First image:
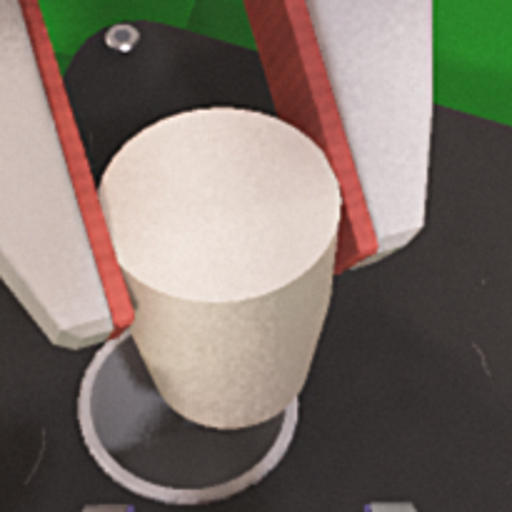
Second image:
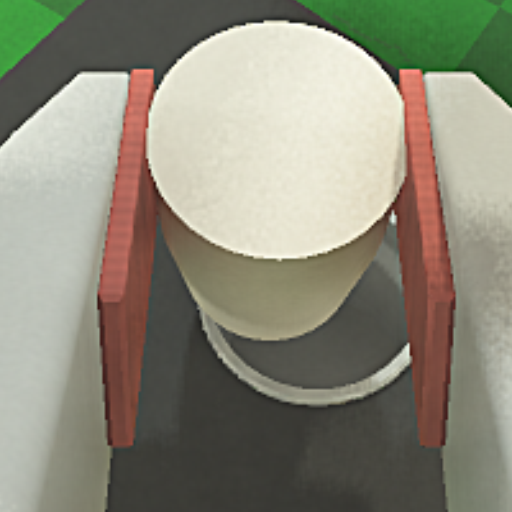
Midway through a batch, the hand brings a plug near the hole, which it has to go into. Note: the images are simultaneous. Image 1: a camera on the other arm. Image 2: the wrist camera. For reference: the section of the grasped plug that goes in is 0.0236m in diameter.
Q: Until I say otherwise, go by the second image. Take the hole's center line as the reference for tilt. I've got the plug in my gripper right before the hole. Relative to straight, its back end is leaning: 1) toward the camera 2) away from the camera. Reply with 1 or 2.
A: 1

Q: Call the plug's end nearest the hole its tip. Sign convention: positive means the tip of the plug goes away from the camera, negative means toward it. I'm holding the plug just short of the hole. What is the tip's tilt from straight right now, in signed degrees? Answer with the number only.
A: 3

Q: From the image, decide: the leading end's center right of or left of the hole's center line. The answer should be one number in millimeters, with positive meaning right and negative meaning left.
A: -5.4

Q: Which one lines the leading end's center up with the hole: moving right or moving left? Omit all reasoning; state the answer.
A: Right

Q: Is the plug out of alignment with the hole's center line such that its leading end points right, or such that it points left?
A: Left

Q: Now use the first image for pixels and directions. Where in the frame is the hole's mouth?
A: (188, 401)

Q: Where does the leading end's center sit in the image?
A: (230, 360)

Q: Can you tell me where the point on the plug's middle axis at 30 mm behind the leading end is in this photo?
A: (218, 202)

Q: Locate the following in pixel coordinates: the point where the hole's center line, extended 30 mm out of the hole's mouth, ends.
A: (183, 263)

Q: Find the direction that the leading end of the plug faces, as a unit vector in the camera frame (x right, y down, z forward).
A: [0.01, 0.48, 0.88]

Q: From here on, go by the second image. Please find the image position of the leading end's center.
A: (269, 258)

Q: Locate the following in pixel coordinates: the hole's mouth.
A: (316, 287)

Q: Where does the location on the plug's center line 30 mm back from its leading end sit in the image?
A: (278, 136)

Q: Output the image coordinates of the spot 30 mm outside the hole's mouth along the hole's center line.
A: (323, 161)

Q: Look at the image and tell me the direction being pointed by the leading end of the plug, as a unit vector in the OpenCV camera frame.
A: [-0.03, 0.51, 0.86]

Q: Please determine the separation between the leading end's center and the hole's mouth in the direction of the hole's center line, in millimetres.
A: 7.3 mm

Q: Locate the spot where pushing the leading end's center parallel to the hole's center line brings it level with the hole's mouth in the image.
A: (269, 285)

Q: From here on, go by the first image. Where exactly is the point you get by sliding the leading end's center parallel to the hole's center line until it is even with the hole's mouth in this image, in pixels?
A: (229, 390)

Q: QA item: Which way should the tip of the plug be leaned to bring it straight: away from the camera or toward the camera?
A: The tip should be leaned 2° away from the camera.

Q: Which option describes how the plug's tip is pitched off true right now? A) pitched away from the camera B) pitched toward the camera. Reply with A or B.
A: B
